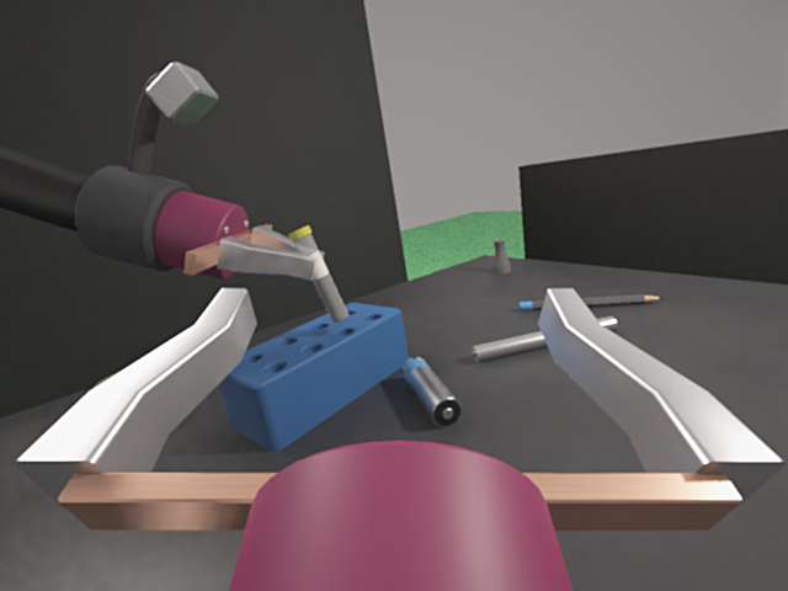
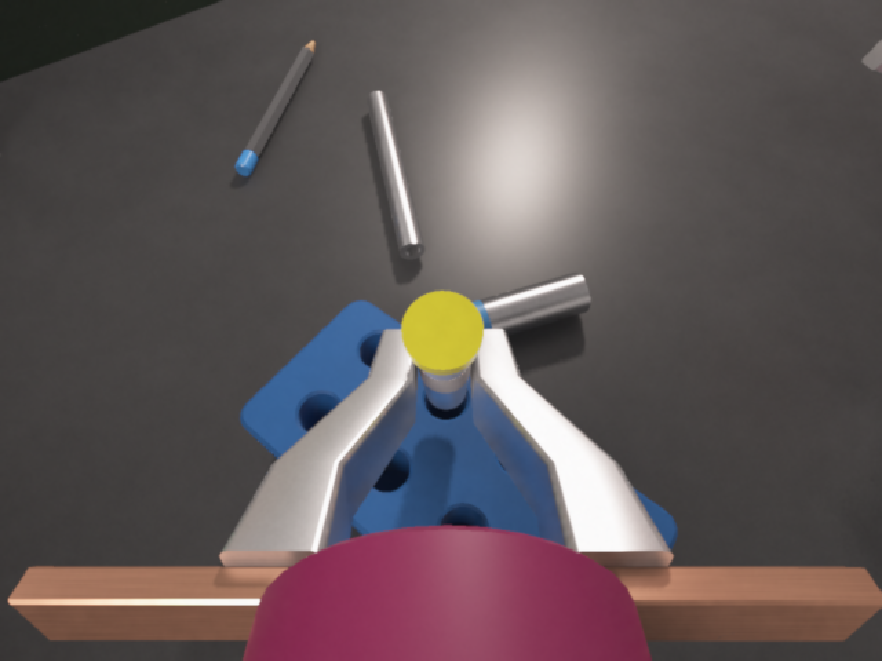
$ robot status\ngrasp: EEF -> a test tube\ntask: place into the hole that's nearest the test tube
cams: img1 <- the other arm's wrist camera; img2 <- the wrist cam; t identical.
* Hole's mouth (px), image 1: (344, 331)
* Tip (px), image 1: (340, 319)
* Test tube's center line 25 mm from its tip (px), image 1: (327, 291)
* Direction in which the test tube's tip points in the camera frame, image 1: [0.39, 0.89, 0.24]
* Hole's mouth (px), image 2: (445, 398)
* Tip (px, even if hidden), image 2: (446, 389)
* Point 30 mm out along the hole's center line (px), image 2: (446, 363)
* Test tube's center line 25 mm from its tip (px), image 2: (445, 376)
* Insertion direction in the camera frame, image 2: [0.00, 0.48, 0.88]
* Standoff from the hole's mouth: 10.7 mm
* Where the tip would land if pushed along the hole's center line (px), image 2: (445, 401)
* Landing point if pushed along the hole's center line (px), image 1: (343, 331)

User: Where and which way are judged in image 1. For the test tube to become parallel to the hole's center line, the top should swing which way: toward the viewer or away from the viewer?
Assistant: Toward

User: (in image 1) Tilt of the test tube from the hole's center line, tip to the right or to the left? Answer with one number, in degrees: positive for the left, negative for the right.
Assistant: -12.8

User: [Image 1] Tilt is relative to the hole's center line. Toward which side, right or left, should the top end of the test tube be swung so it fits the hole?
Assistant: right

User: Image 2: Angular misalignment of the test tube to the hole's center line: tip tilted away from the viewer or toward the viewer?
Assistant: Away
